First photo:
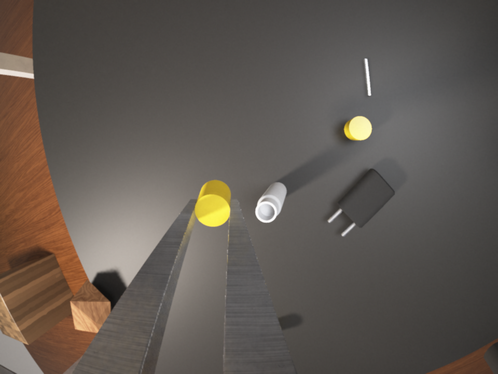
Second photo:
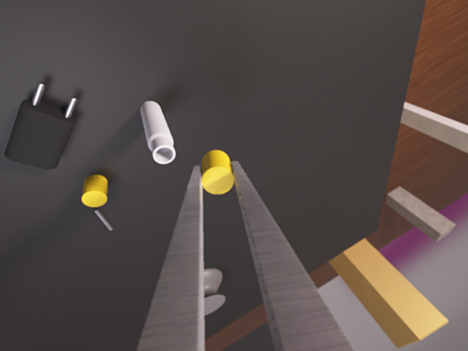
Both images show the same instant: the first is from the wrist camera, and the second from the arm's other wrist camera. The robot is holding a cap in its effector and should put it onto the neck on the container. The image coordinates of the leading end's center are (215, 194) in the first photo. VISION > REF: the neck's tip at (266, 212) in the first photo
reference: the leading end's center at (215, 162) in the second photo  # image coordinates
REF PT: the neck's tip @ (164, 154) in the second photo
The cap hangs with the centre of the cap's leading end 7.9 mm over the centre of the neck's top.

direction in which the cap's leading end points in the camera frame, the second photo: [-0.13, -0.50, 0.86]
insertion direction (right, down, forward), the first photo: [0.21, -0.16, 0.97]
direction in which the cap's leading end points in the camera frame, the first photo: [-0.04, -0.34, 0.94]
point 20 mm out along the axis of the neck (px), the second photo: (169, 172)
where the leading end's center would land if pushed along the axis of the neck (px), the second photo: (212, 156)
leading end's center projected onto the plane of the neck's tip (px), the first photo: (219, 192)
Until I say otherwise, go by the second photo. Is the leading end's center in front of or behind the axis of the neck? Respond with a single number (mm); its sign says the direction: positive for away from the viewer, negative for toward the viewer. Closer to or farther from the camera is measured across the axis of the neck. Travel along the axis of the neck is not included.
17.1
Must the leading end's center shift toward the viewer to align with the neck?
yes
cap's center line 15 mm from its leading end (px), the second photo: (217, 173)
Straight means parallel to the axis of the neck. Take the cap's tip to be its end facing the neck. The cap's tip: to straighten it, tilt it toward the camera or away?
Toward, by 13°.
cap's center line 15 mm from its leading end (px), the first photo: (213, 203)
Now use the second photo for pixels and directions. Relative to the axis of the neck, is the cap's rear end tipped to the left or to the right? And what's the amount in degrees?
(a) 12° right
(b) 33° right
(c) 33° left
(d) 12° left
d
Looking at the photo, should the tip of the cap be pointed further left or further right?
It should be pointed further left.
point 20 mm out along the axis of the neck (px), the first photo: (261, 221)
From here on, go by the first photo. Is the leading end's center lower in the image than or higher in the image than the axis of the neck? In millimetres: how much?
12.1 mm higher
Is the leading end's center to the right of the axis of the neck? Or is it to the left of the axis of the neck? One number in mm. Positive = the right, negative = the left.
-31.6
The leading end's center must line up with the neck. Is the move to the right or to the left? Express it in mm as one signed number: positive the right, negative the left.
31.6
